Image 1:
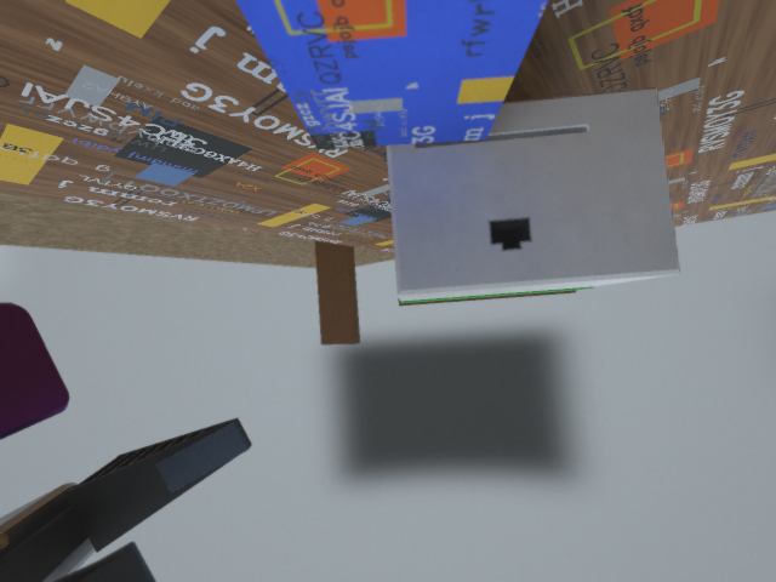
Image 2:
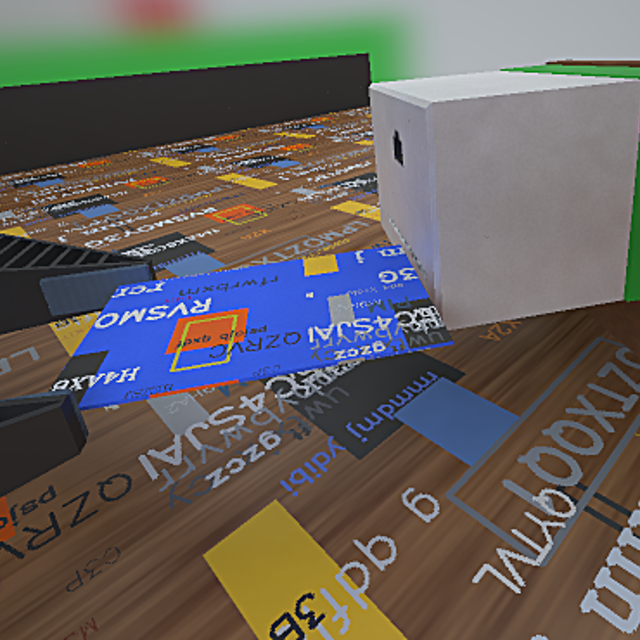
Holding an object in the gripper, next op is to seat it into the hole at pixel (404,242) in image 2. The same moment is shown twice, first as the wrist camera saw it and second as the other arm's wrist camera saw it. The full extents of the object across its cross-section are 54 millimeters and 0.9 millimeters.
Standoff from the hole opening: 2.4 mm
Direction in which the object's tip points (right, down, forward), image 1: [0.05, 0.06, 1.00]
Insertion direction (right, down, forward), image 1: [0.05, 0.06, 1.00]
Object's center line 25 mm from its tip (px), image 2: [330, 299]
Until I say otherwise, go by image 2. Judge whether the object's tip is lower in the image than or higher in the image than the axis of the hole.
Lower
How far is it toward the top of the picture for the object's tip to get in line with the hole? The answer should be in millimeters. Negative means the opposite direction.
13.4
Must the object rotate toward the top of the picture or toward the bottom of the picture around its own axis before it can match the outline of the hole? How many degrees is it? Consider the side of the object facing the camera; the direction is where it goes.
2 degrees up
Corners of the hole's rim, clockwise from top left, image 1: [418, 142], [585, 125], [585, 130], [418, 146]
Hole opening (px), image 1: [500, 136]
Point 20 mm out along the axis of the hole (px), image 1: [519, 100]
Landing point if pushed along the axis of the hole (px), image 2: [431, 283]
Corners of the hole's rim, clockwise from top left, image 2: [389, 215], [425, 273], [425, 278], [389, 219]
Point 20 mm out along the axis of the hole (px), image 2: [345, 250]
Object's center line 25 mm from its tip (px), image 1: [399, 97]
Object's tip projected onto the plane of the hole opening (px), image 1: [401, 146]
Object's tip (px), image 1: [401, 143]
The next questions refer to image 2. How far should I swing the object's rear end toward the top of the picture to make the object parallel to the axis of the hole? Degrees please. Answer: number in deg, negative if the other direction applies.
0
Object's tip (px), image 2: [422, 285]
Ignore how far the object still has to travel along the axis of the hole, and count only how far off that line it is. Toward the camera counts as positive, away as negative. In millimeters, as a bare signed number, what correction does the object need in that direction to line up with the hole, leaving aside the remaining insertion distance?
-29.4
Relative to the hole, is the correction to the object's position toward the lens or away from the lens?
Away from the lens
